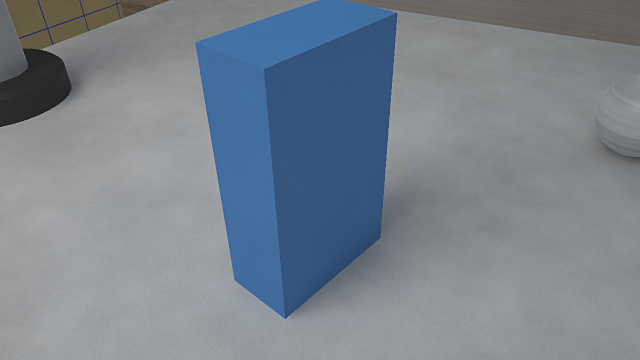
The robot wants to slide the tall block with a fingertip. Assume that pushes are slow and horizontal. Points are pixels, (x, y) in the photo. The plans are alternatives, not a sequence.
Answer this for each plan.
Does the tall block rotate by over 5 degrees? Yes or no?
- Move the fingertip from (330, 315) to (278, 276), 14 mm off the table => Yes
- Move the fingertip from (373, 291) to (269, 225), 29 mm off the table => Yes
